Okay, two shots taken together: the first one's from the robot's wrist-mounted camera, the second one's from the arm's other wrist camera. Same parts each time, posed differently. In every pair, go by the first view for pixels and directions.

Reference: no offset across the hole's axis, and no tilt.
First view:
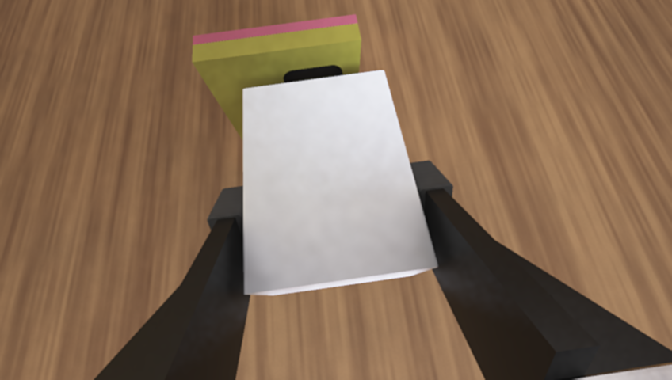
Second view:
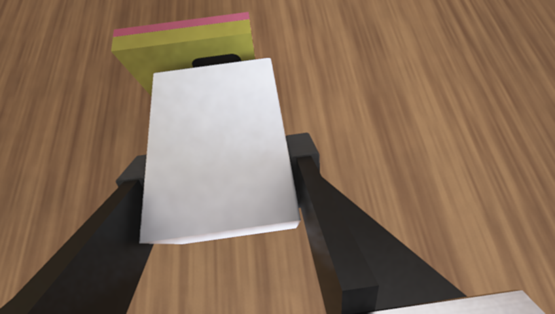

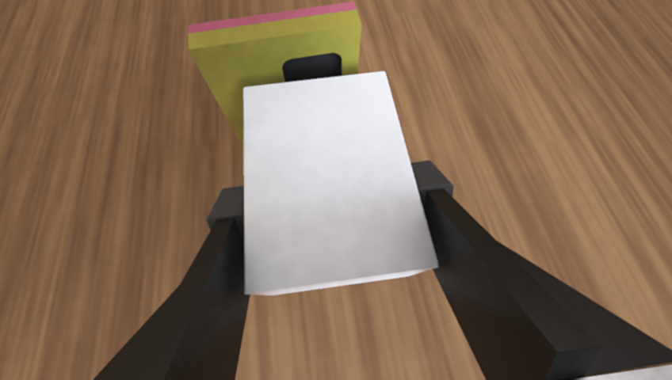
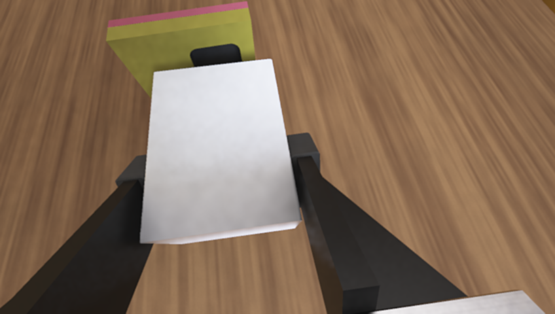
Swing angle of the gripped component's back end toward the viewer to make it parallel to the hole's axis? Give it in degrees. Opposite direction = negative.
3
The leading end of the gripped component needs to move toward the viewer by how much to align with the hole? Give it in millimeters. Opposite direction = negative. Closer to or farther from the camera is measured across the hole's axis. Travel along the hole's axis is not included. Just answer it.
3
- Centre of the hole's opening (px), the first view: [313, 79]
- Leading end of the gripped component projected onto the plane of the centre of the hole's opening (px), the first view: [313, 85]
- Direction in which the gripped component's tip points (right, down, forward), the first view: [-0.13, -0.93, 0.35]
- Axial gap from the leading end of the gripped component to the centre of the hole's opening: 6 mm

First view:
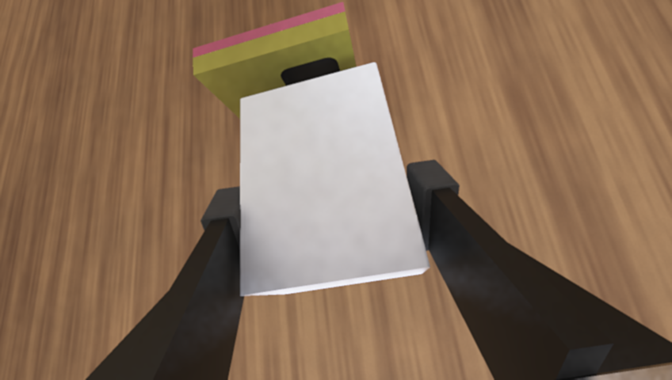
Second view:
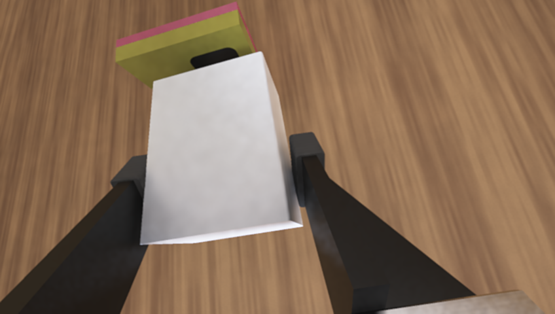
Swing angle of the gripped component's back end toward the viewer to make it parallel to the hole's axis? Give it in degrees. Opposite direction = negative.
-4
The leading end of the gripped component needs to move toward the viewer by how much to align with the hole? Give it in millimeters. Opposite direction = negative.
0
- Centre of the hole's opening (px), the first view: [314, 81]
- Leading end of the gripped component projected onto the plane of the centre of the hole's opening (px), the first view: [314, 81]
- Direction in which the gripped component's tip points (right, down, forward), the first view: [-0.13, -0.93, 0.35]
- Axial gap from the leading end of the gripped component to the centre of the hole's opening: 7 mm

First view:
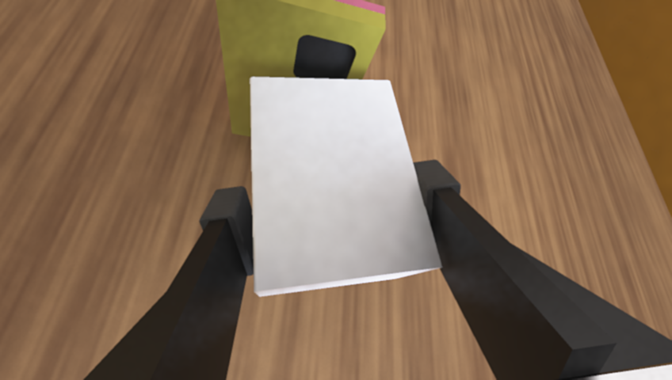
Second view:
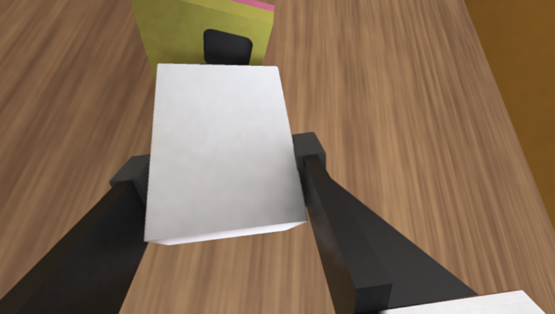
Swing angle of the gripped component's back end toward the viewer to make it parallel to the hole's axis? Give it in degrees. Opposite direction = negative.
2
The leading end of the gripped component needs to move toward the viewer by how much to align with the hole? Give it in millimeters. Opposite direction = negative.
5
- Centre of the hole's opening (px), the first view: [323, 63]
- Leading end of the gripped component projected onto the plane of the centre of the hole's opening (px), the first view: [317, 72]
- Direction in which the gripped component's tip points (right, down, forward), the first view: [-0.13, -0.93, 0.35]
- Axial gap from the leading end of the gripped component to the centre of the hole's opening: 13 mm

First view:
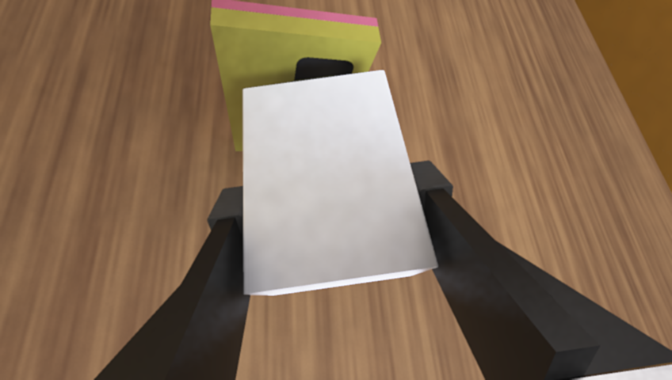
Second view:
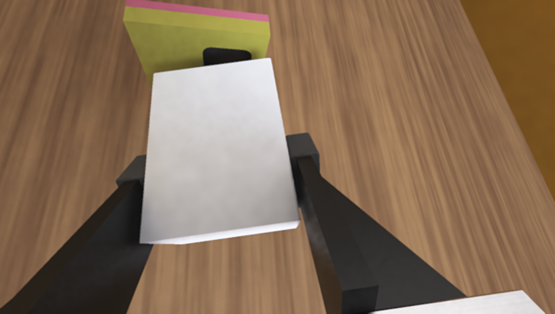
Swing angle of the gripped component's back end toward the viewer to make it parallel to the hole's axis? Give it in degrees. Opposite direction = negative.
-1
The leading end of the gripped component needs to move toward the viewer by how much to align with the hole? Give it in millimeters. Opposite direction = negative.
0
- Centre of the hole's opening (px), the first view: [322, 79]
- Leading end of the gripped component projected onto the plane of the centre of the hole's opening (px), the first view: [314, 79]
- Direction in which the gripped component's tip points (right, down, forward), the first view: [-0.13, -0.93, 0.35]
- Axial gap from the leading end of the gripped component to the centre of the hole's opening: 8 mm

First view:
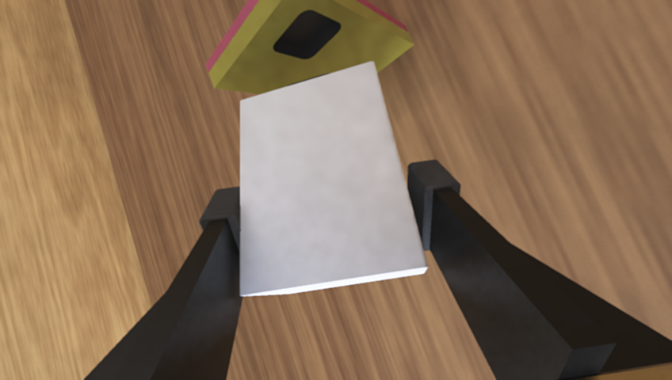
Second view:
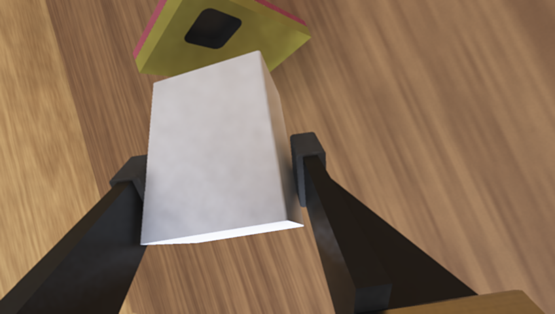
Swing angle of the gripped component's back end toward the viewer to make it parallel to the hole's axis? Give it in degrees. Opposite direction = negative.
-15
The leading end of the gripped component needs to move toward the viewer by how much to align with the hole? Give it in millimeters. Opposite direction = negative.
4
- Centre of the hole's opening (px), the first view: [307, 37]
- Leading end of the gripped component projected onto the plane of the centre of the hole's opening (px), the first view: [297, 48]
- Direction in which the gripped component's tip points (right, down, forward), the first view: [-0.13, -0.93, 0.35]
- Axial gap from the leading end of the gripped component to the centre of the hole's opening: 21 mm
